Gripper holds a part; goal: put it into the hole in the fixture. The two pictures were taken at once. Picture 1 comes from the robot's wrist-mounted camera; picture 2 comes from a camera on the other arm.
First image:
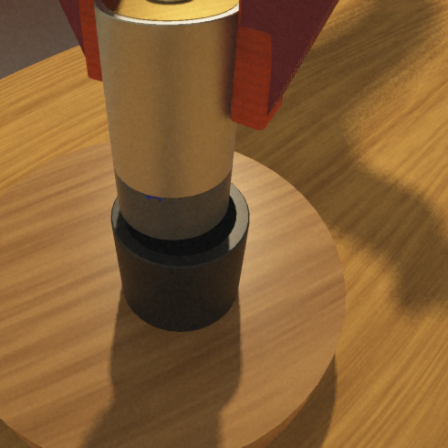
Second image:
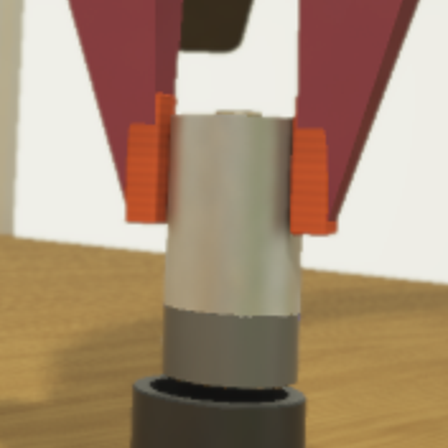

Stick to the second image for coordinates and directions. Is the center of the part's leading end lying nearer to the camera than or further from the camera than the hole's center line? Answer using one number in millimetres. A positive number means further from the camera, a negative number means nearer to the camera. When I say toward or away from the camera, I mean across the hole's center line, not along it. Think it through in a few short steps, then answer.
The second image: tip at [228, 377], hole at [218, 388]
The first image: tip at [173, 198], hole at [180, 211]
Let g be the gap along the axis, d the offset away from the second image's camera, and s the offset to the right in the second image
s ≈ 1.9 mm
In the second image it looks 2.4 mm out along the axis: 0.98 g + 0.17 d = 2.4
In the first image it looks 3.0 mm out along the axis: 0.68 g - 0.72 d + 0.15 s = 3.0
Solving: g = 2.7 mm, d = -1.3 mm
=> -1.3
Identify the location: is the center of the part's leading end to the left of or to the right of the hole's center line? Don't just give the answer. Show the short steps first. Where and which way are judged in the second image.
Tip at [228, 377], hole at [218, 388]
Gap along the axis ≈ 2.6 mm
Pushed straight in, it lands at [228, 390]
Its miss has a component of 9.8 px to the right
Scale that way ≈ 5.27 px/mm
Offset = 9.8 / 5.27 = 1.9 mm
=> Right
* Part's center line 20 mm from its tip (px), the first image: [172, 130]
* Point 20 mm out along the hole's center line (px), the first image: [180, 145]
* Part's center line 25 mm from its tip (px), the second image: [233, 246]
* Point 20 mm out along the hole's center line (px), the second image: [222, 284]
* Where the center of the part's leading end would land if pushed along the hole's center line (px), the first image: [173, 206]
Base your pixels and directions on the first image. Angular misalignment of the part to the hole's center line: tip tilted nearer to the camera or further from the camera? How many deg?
0°
